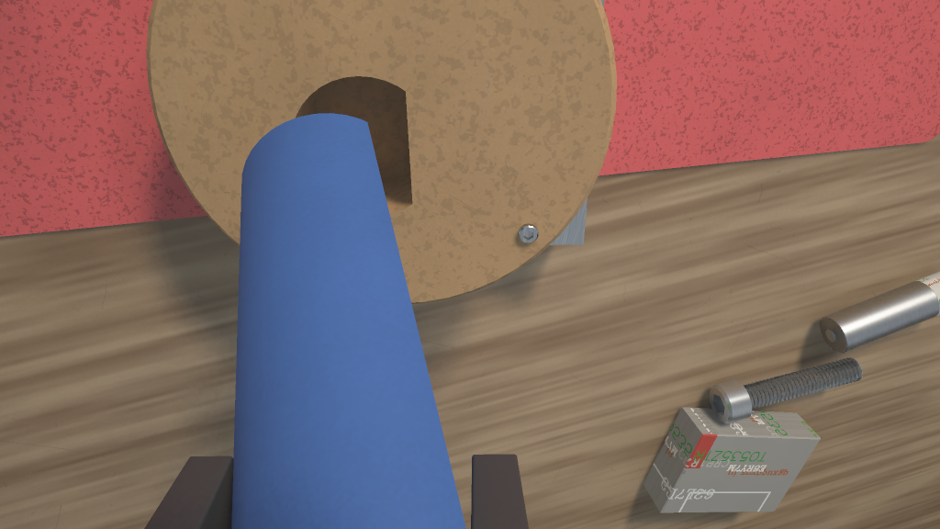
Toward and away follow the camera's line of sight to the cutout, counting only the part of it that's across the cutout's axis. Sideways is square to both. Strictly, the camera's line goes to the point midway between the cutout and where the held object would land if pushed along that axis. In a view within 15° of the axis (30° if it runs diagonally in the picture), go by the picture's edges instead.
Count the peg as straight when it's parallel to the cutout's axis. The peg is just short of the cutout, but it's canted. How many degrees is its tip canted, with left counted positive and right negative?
+18°

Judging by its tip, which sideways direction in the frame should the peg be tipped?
Right

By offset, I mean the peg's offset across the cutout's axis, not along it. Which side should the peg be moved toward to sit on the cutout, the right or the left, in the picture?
right

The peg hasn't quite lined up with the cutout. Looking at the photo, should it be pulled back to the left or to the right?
It should be pulled back to the right.

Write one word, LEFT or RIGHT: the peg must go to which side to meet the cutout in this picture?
RIGHT

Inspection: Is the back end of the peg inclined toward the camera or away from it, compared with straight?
The back end is inclined 5° away from the camera.

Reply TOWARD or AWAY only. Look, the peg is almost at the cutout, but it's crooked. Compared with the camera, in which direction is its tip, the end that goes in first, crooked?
TOWARD

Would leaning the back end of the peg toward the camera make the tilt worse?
No
